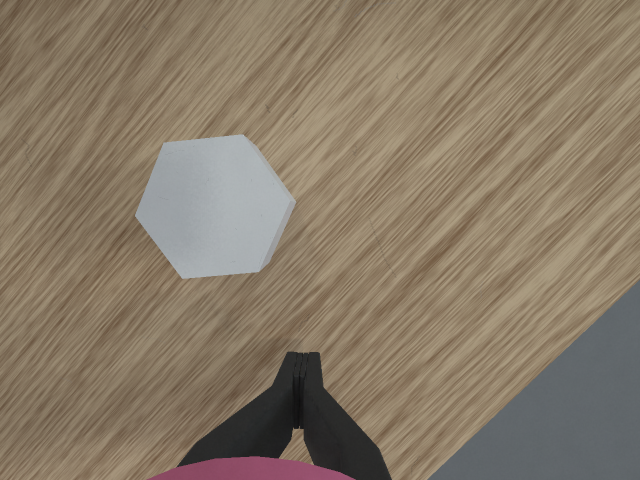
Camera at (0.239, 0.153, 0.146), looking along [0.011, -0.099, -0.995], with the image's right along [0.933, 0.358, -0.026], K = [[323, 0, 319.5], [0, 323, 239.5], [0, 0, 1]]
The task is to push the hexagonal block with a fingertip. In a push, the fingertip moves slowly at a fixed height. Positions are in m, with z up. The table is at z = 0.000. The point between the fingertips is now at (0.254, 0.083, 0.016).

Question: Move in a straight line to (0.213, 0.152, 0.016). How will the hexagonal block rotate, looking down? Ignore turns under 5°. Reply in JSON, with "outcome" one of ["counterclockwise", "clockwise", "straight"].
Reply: {"outcome": "counterclockwise"}

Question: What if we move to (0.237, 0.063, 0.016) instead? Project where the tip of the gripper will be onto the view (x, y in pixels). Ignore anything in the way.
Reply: (247, 403)
